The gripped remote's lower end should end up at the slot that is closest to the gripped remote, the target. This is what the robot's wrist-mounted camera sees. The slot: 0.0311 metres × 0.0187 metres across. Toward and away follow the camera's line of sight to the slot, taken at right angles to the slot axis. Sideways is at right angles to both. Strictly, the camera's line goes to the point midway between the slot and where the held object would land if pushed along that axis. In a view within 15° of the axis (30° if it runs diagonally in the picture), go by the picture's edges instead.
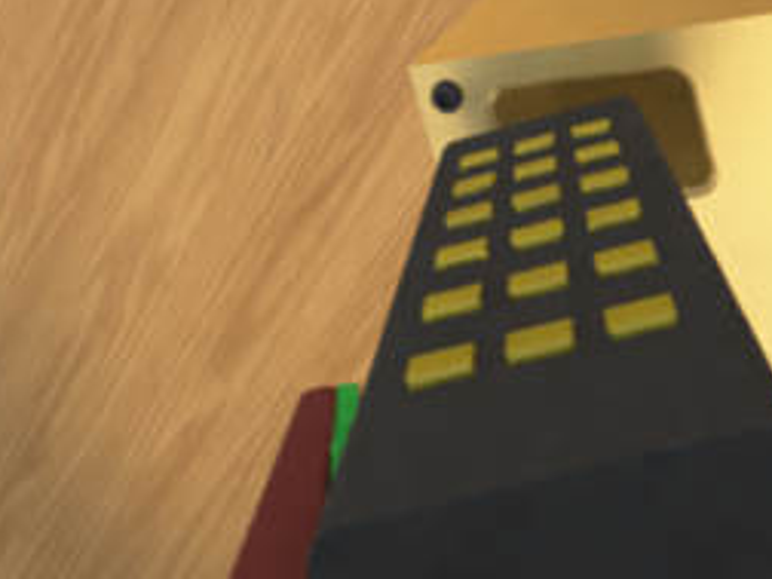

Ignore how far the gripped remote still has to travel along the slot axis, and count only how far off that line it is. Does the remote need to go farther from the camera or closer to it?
Closer to the camera, by 6 mm.
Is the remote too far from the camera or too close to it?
Too far from the camera, by 6 mm.
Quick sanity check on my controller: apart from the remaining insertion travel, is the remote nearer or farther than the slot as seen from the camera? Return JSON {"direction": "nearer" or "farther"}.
{"direction": "farther"}
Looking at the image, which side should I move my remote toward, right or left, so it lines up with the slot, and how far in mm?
Right, 3 mm
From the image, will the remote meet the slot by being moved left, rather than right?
No
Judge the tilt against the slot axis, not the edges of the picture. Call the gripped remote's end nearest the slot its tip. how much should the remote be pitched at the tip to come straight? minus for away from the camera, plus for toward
+19°
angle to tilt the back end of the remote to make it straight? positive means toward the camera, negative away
-19°
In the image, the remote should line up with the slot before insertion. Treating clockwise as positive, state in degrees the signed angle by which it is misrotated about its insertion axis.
-2°
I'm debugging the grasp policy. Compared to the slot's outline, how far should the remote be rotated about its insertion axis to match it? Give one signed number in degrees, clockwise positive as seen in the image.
2°
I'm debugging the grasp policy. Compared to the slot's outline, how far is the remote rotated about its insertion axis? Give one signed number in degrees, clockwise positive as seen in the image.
-2°
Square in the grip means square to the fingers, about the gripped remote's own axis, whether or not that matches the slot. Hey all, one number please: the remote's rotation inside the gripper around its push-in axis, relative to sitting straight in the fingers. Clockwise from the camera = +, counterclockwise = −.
-16°
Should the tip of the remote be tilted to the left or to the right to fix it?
The tip should be tilted to the right.
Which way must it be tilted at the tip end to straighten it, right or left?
right
